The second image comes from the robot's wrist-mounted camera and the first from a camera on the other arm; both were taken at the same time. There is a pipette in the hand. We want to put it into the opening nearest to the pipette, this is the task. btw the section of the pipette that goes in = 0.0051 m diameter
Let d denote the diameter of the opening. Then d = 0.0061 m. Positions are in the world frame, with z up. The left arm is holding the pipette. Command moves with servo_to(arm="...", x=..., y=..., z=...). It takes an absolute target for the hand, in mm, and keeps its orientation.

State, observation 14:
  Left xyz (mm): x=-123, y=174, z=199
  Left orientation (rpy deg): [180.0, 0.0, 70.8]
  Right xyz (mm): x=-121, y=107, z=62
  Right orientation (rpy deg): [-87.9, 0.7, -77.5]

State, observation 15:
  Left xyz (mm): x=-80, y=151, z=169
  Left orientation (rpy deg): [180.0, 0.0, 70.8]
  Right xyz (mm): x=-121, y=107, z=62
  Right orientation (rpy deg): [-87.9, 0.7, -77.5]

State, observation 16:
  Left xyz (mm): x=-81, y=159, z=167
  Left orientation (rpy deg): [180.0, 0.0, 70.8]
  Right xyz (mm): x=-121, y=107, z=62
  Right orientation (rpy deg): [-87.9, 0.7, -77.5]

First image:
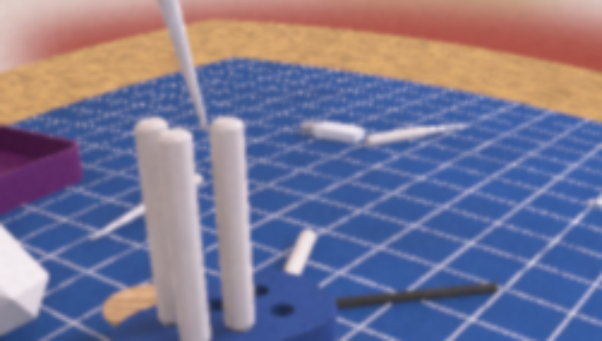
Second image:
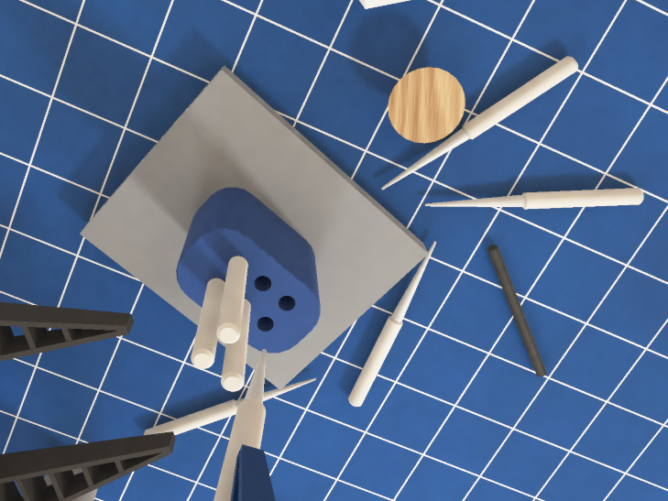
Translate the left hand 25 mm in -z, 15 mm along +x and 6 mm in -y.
servo_to(arm="left", x=-66, y=153, z=142)
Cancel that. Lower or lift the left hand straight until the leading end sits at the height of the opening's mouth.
servo_to(arm="left", x=-81, y=159, z=124)
